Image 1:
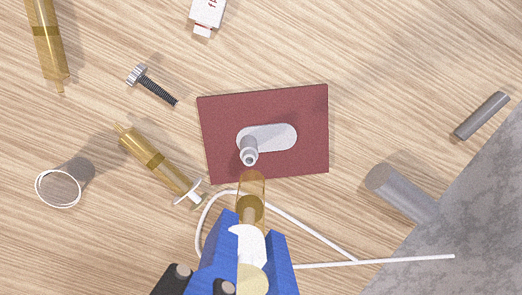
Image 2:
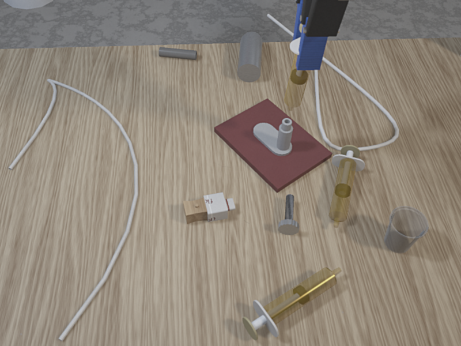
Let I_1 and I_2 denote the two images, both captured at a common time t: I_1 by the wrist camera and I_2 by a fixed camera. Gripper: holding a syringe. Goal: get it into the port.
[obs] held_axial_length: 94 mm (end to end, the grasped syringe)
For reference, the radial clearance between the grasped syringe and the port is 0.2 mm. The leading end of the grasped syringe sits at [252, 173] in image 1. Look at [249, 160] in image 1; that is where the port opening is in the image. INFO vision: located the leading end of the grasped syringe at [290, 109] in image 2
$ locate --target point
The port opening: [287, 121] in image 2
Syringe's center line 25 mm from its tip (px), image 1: [251, 192]
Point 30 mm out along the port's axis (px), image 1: [250, 180]
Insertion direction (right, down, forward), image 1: [-0.05, -0.37, 0.93]
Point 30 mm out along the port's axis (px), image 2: [291, 98]
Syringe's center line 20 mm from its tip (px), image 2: [294, 94]
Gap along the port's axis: 13 mm
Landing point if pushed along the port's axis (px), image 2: [288, 118]
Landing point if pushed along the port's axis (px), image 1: [252, 165]
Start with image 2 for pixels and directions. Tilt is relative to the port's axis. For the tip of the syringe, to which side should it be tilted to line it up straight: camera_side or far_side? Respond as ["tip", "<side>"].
["tip", "camera_side"]
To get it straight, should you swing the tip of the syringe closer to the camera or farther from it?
closer
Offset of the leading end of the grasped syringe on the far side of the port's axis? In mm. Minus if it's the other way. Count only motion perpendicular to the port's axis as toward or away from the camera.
4
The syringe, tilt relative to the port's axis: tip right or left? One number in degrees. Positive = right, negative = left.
-3
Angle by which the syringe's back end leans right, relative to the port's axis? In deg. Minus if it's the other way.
3
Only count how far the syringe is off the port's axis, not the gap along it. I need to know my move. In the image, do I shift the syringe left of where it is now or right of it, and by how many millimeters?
Left of it, 1 mm
